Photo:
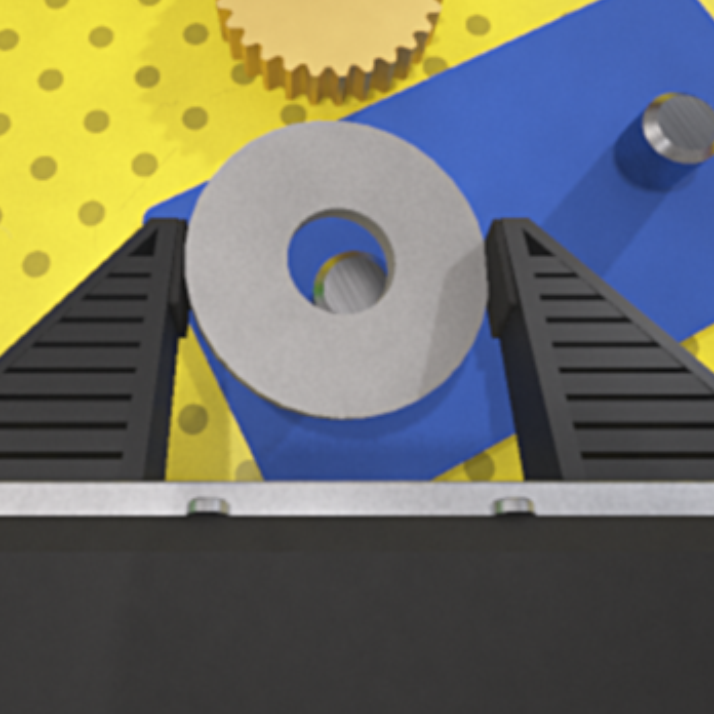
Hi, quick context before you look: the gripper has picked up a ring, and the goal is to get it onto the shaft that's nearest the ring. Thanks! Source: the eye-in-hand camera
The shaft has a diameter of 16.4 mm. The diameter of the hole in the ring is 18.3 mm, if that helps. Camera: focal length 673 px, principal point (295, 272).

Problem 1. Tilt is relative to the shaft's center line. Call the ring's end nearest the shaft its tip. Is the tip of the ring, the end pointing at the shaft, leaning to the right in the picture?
No
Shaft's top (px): (357, 288)
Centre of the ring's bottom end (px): (335, 267)
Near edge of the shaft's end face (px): (348, 319)
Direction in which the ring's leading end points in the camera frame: [-0.15, 0.27, 0.95]
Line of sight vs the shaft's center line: 16.1°
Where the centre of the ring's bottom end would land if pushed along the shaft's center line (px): (332, 286)
